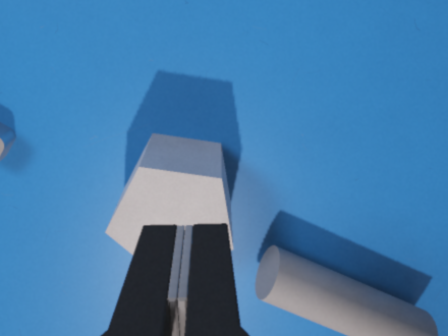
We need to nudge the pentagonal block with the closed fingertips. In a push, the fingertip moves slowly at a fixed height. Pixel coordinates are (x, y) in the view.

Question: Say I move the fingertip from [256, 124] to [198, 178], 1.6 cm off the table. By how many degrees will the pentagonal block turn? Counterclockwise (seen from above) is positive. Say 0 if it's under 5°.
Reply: 0
